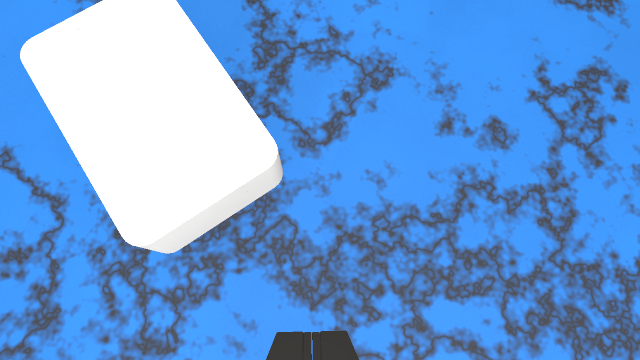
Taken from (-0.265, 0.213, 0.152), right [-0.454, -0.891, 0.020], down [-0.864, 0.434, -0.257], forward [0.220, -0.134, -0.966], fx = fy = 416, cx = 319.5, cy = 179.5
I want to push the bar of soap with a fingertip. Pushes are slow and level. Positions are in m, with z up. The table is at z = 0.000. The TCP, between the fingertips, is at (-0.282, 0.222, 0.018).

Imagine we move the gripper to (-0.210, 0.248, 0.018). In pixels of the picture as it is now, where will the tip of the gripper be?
(140, 184)

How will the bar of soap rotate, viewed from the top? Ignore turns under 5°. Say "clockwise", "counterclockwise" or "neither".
clockwise
